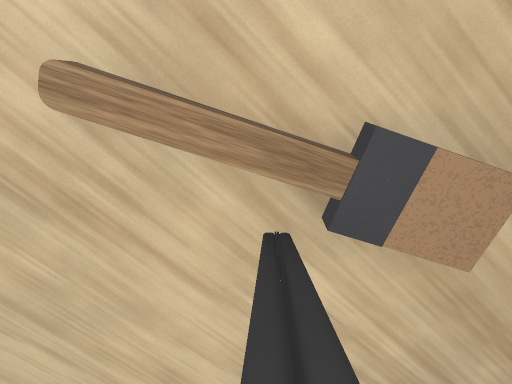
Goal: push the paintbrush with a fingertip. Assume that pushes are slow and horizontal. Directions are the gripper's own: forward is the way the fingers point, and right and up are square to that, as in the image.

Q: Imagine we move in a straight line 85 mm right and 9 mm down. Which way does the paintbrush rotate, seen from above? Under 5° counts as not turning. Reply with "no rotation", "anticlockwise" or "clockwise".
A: no rotation
